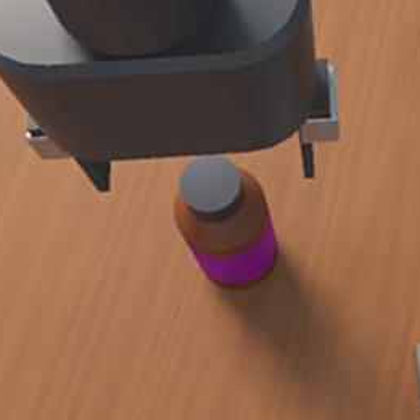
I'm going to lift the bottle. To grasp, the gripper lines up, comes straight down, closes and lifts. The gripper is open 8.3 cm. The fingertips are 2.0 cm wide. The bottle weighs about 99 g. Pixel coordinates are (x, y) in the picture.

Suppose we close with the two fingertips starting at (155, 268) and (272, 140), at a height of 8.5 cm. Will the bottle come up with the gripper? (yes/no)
yes
